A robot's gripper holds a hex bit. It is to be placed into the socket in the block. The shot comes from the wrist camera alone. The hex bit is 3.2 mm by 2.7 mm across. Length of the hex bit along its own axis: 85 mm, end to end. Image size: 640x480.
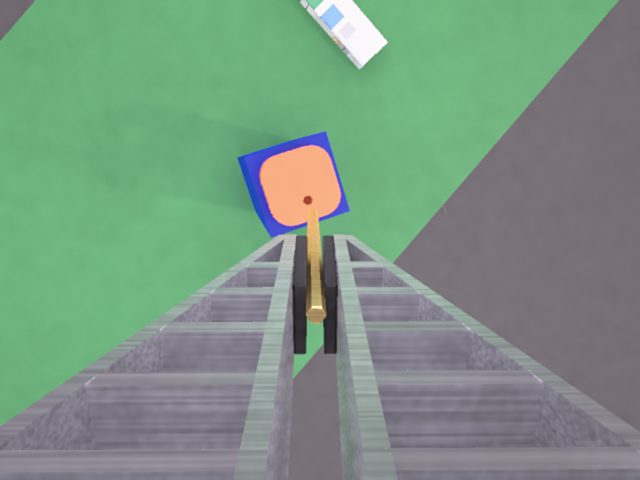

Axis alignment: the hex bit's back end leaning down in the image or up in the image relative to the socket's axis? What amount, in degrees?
Down, 5 degrees
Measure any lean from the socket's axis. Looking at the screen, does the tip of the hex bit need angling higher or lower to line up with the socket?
Lower
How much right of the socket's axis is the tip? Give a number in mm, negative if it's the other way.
-1.1
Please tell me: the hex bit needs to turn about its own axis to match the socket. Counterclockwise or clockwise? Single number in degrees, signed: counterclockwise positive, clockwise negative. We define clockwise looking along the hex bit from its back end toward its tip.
20
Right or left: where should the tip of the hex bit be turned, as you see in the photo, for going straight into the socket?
left
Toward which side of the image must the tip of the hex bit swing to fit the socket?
Left
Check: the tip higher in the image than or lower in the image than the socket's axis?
Lower
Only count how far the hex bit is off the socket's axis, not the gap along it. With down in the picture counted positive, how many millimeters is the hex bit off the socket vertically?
2.6 mm
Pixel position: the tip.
(312, 212)
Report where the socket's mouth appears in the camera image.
(307, 200)
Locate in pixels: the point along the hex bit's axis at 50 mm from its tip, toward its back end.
(314, 255)
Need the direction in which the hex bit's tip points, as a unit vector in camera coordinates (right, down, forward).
[-0.02, -0.23, 0.97]
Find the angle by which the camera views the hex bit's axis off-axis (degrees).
11 degrees
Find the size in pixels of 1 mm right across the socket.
2.9
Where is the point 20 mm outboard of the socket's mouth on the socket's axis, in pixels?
(318, 205)
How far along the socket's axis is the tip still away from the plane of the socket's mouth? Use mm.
Unclear when looking along the axis: about 9 to 28 mm. A look from the side would settle it.
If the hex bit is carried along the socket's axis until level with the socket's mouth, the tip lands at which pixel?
(304, 208)
